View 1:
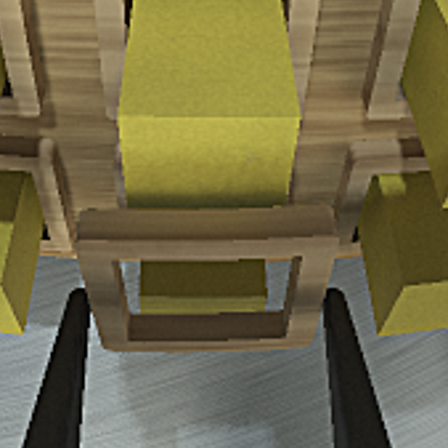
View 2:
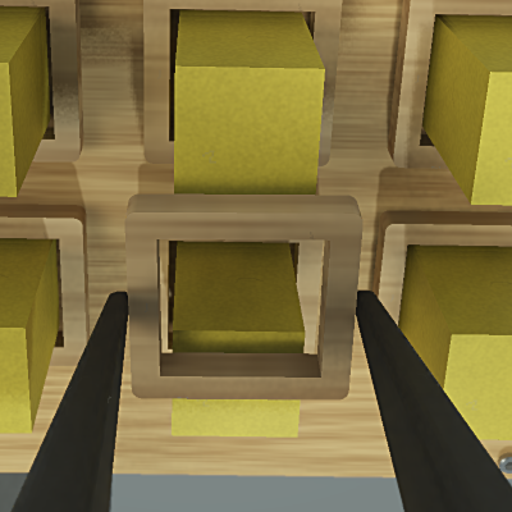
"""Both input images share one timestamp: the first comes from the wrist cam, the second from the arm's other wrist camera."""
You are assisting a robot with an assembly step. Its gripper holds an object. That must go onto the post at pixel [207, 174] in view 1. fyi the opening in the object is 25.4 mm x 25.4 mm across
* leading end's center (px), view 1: (206,274)
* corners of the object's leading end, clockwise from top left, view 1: (77,206), (334,202), (306,320), (105,323)
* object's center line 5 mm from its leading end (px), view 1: (206,302)
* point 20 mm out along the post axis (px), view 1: (209,309)
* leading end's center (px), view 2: (240,288)
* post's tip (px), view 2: (236,385)
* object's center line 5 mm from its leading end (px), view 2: (241,308)
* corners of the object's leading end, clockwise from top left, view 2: (127,192), (358,194), (343,375), (134,374)
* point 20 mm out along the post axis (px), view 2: (242,478)
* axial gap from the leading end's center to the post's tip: 3.2 mm
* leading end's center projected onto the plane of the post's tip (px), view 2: (239,277)
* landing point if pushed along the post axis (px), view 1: (206,257)
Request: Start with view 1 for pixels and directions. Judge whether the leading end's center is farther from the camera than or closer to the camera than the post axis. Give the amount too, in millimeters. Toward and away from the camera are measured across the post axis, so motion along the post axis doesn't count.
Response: farther, 21.5 mm
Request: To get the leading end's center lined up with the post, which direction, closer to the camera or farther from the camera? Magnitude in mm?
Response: closer, 21.5 mm
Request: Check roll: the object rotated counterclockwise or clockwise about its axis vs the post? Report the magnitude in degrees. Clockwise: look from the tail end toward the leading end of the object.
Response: counterclockwise, 1°
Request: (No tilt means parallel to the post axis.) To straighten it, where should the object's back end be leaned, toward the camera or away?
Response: It should be leaned away from the camera.
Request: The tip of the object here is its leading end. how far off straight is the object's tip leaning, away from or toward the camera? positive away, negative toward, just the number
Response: +2°
